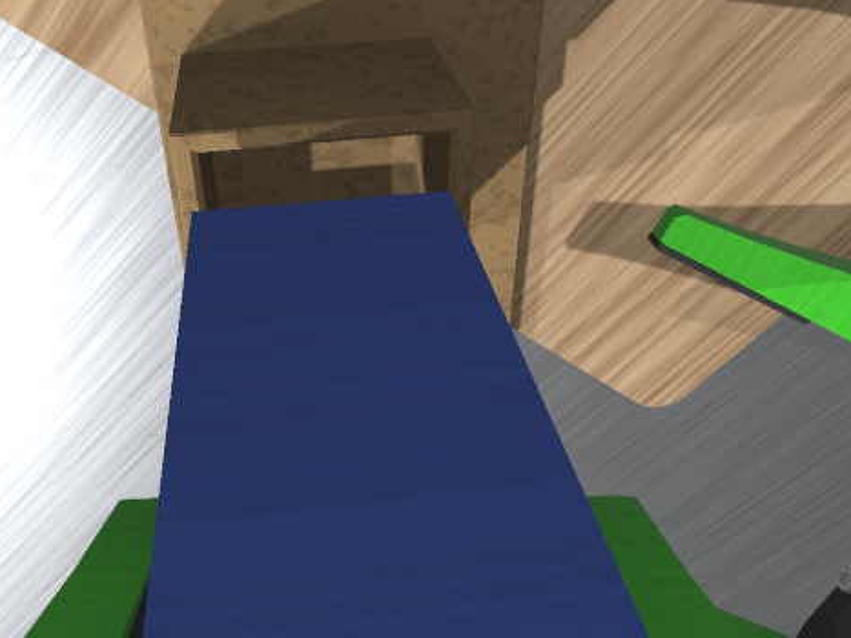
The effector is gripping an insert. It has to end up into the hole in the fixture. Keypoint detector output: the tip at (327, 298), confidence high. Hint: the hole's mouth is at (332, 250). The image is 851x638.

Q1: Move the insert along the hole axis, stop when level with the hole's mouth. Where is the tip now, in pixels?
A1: (321, 266)
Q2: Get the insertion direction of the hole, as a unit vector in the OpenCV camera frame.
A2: [-0.14, -0.51, 0.85]
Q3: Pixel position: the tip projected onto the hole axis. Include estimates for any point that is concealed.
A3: (338, 282)
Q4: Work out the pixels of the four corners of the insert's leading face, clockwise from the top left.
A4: (201, 213), (439, 194), (432, 369), (227, 391)
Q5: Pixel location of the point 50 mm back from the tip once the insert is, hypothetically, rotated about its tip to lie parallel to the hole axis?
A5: (377, 601)
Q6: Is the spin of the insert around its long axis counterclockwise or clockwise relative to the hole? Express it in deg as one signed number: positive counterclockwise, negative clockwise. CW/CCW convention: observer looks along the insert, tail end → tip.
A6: 0
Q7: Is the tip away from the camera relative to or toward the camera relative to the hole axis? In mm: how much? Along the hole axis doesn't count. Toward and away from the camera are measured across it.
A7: Away, 2.7 mm
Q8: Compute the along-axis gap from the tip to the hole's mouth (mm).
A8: 8.7 mm
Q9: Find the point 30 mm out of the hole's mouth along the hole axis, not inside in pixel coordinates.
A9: (356, 379)
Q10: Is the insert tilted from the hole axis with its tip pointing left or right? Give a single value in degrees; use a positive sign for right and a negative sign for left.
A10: 1
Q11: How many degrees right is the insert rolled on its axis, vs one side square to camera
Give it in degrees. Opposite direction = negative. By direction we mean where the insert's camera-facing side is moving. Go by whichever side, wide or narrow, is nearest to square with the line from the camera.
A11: 4
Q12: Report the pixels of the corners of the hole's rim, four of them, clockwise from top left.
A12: (197, 155), (452, 134), (443, 329), (225, 353)
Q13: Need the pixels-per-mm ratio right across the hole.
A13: 6.1
